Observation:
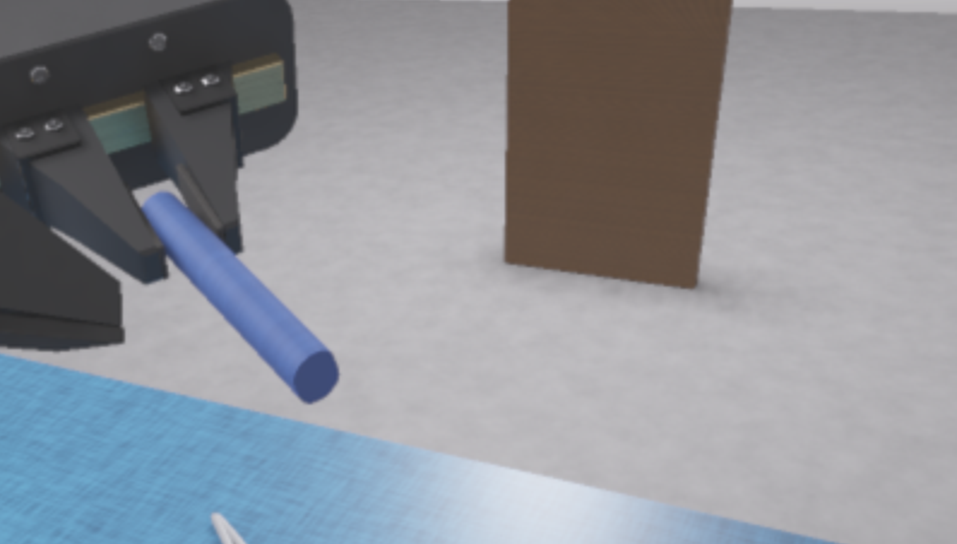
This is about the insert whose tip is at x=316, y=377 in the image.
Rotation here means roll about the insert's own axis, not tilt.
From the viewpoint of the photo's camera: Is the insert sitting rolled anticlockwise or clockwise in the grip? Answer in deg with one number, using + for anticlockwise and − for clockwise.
+13
